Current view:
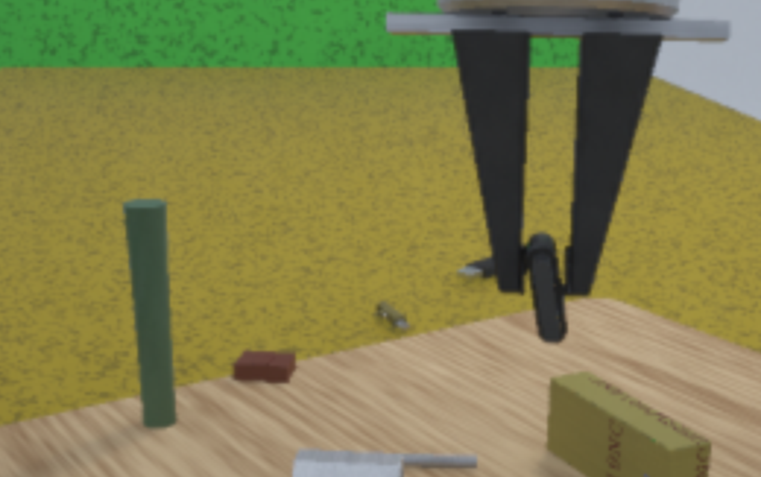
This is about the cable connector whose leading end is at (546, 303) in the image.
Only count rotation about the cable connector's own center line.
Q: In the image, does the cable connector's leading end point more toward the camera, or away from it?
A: toward
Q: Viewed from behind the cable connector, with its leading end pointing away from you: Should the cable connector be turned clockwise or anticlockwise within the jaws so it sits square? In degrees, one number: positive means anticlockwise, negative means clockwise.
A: 11
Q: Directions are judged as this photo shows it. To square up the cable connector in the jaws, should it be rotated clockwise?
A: yes
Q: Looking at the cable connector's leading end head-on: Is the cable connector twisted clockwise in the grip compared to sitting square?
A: no
